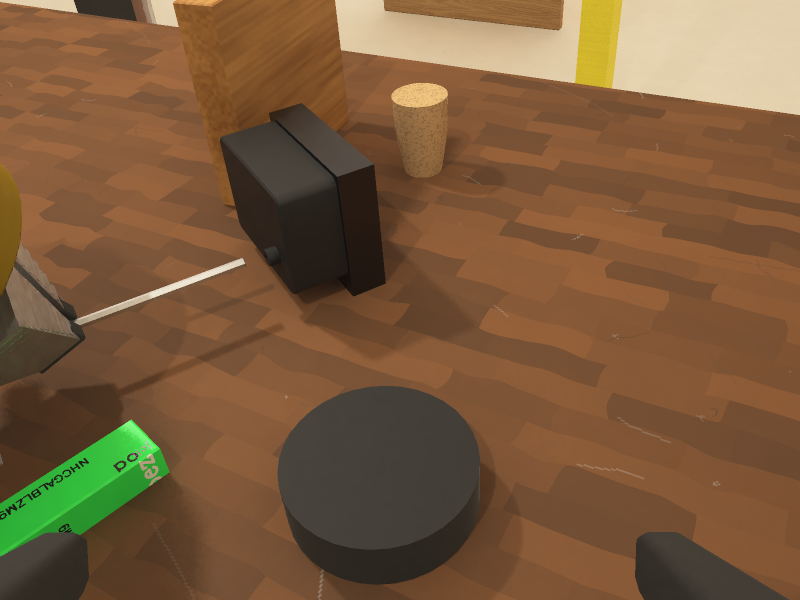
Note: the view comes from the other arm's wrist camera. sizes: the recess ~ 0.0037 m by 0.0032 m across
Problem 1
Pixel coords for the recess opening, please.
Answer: [266, 258]
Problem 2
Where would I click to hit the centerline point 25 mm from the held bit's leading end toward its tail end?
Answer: [174, 288]
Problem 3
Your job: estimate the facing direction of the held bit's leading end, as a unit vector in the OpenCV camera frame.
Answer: [0.86, -0.36, 0.35]
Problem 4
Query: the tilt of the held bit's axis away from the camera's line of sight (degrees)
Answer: 79
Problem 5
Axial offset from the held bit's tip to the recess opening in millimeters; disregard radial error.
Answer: 7.4 mm
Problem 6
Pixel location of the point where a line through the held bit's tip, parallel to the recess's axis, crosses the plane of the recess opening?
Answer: [264, 254]
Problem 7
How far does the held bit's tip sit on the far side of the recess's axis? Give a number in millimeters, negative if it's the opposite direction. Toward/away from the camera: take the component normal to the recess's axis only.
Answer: 1.7
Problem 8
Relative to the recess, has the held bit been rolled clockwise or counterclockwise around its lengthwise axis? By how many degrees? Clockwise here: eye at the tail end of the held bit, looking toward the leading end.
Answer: Can't tell exactly from this view: somewhere between 45 degrees clockwise and 3 degrees counterclockwise. I'd look again from closer, or from another side.
